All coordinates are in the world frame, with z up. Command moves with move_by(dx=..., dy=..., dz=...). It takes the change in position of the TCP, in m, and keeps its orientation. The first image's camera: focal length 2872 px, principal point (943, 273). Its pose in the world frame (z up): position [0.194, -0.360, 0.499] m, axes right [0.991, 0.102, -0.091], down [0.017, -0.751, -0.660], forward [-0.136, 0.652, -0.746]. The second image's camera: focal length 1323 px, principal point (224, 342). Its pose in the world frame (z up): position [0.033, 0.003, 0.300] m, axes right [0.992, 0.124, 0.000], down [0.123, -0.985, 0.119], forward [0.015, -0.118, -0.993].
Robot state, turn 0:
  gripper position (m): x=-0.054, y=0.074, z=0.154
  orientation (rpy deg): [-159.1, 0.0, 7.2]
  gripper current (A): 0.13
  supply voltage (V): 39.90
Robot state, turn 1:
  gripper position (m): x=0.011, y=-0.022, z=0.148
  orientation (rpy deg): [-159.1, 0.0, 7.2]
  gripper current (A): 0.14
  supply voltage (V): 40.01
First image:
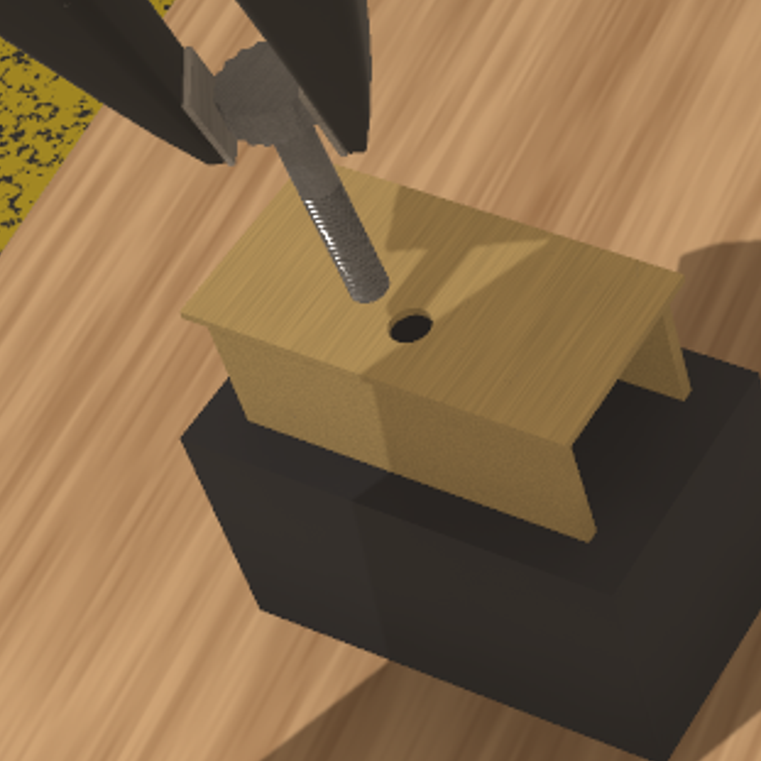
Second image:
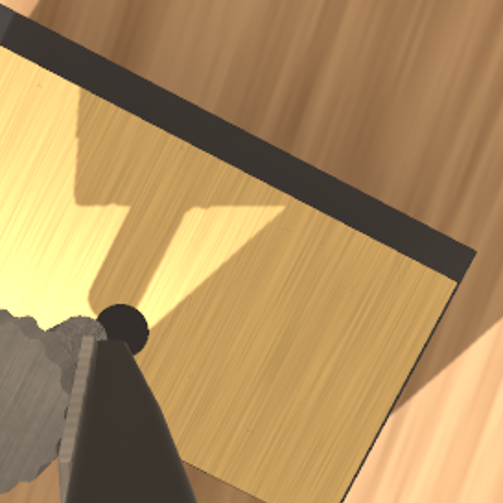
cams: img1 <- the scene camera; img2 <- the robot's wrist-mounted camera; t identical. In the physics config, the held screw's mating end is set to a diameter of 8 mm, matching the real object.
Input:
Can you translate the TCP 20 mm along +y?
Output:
move_by(dx=0.000, dy=0.020, dz=0.000)

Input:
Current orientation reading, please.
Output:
[-159.1, 0.0, 7.2]

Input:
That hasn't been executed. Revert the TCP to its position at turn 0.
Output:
move_by(dx=-0.065, dy=0.096, dz=0.006)
